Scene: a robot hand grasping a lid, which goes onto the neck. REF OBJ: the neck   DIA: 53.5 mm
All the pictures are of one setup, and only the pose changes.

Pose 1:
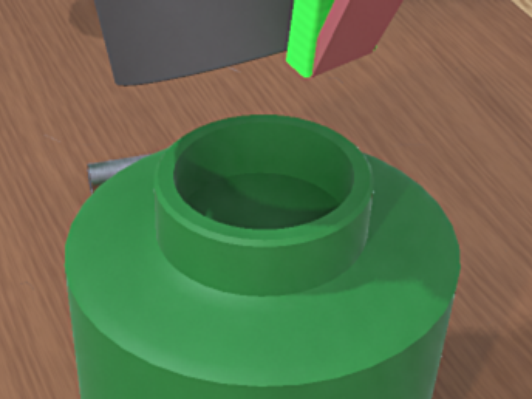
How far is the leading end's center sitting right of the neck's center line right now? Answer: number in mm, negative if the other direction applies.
-5.5
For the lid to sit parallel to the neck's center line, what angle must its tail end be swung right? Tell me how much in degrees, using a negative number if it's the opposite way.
14.3

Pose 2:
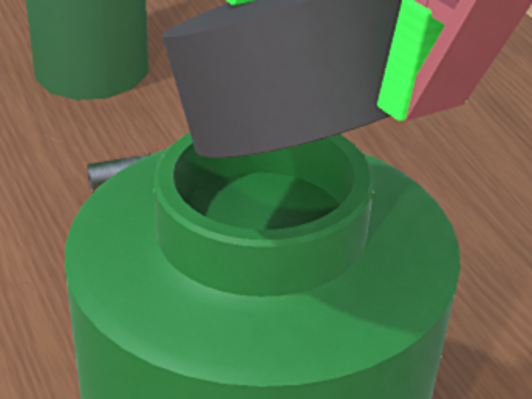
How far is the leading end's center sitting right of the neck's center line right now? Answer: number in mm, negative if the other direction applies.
13.3
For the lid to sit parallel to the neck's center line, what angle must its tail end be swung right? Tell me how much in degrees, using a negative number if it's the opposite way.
18.3
